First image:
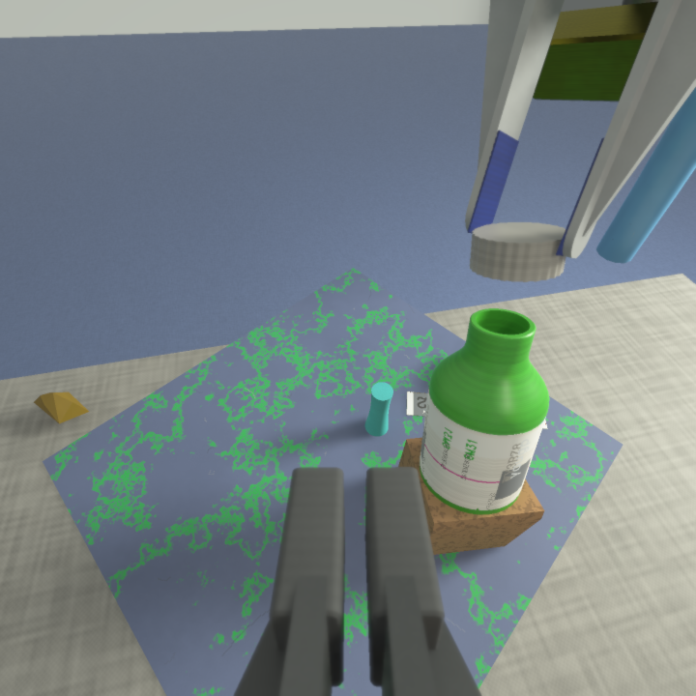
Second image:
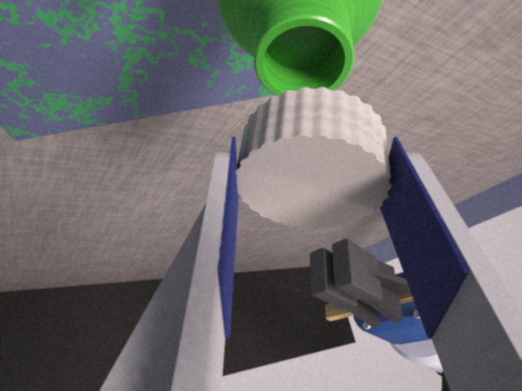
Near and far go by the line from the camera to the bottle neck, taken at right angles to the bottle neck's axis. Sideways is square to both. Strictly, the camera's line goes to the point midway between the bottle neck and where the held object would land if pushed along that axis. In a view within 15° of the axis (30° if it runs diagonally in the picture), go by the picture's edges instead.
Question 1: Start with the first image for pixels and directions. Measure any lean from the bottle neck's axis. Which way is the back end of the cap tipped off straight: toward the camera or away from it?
The back end is tipped away from the camera.
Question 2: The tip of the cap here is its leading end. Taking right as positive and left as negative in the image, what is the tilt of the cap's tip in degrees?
4.3°
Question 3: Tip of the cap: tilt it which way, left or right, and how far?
4.3° to the left
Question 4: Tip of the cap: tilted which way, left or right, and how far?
4.3° to the right
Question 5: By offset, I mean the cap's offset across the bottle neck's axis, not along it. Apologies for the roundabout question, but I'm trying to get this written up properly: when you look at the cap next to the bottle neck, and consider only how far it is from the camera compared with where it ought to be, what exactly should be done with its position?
Move it farther from the camera
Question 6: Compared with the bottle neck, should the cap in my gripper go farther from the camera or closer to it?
It should go farther from the camera.
